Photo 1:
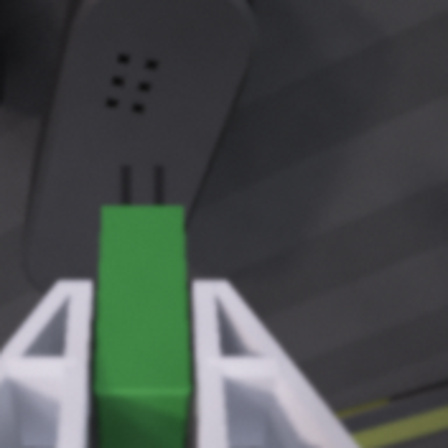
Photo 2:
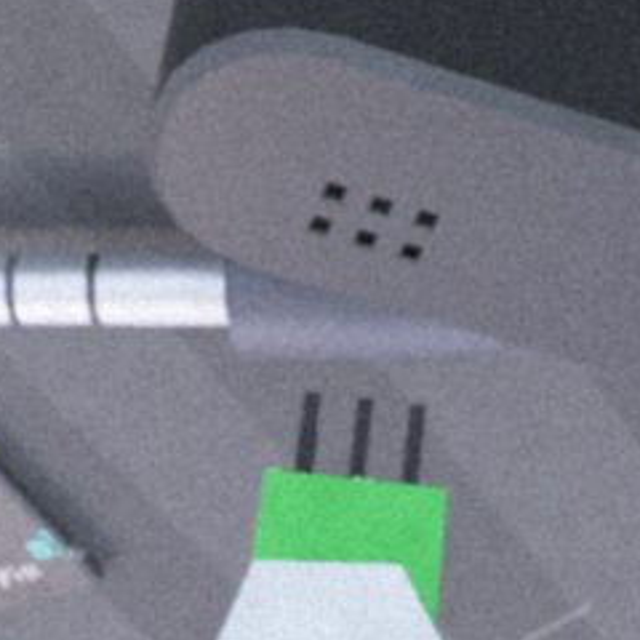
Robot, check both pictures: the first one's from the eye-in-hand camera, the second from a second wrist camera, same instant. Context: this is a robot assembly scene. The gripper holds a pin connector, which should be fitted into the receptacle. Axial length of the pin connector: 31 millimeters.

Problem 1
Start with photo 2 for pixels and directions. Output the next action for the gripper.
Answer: Roll the pin connector 14° clockwise, as seen from its back end. Shift the pin connector 0.9 mm to the left and 1.4 mm further from the camera. Then push it straight in.
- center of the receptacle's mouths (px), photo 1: [131, 85]
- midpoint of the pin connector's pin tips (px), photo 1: [142, 193]
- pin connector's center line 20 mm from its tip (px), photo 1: [142, 332]
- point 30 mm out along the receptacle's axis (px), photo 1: [128, 254]
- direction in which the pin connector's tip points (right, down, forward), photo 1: [0.00, -0.80, 0.60]
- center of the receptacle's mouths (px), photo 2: [374, 224]
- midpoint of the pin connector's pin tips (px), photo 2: [363, 420]
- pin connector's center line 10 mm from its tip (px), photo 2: [349, 539]
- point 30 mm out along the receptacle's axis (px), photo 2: [333, 554]
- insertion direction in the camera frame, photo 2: [0.10, -0.84, 0.53]
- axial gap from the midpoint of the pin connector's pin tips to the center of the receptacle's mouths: 19.7 mm
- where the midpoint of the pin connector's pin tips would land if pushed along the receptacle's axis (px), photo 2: [388, 211]
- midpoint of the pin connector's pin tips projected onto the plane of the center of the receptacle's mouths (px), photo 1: [142, 91]

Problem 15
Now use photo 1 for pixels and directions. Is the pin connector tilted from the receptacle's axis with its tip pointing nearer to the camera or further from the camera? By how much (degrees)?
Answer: 0°
